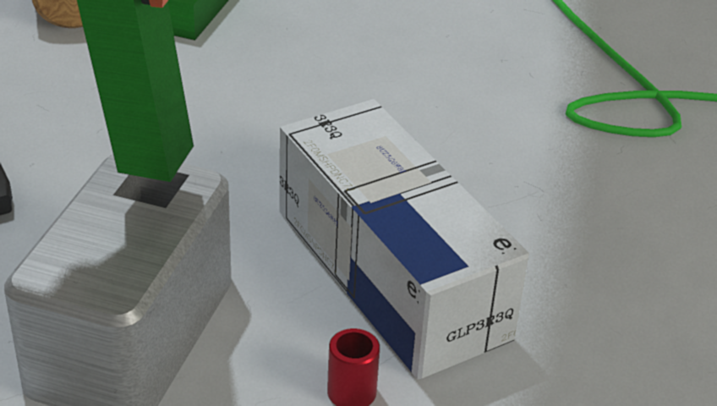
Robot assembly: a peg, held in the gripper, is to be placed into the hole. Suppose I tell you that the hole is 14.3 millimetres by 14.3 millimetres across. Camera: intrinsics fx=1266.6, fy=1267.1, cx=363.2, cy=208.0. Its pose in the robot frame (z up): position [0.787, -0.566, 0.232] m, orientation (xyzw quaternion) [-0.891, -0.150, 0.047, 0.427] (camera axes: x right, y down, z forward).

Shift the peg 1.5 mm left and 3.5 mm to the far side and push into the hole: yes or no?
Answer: No. Tilt the peg's back end 6° right, pivoting on its lower end. Then make that move, and guide it straight in.
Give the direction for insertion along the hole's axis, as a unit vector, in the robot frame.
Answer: [0.00, 0.00, -1.00]
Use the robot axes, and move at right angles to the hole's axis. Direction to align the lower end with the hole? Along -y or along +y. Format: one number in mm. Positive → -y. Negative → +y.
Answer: -2.4
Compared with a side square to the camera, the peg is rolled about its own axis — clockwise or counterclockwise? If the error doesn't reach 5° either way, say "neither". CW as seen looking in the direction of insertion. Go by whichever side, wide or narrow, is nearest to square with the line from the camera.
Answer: clockwise
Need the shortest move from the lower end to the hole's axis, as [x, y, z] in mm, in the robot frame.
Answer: [-3.0, 2.4, 0.0]
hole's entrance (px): (151, 184)
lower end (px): (156, 159)
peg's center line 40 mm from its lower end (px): (126, 19)
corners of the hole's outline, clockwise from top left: (138, 162), (189, 174), (165, 208), (112, 195)
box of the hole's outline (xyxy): [112, 162, 189, 208]
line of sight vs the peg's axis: 52°
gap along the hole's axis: 10.5 mm
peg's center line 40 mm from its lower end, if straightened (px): (145, 15)
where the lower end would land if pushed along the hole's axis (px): (158, 193)
